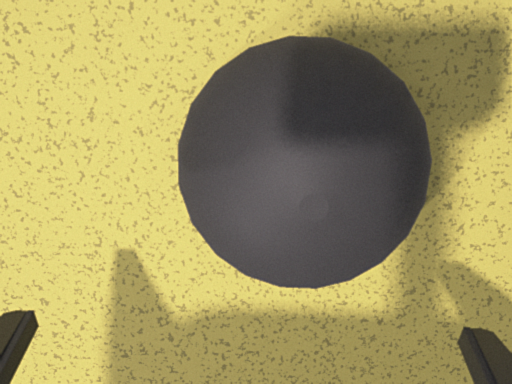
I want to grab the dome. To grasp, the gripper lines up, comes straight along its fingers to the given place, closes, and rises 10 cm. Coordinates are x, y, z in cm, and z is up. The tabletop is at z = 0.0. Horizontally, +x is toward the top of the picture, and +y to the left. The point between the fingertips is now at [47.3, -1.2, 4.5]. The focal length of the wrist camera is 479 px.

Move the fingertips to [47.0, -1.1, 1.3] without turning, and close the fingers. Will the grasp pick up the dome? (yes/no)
no

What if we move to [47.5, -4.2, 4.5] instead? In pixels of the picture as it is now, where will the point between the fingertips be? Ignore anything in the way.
[386, 317]

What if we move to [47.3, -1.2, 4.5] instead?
[248, 326]

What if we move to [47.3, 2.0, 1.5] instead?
[133, 262]

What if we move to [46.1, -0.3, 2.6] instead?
[215, 322]

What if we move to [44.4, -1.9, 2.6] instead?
[274, 377]

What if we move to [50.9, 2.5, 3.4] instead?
[76, 154]
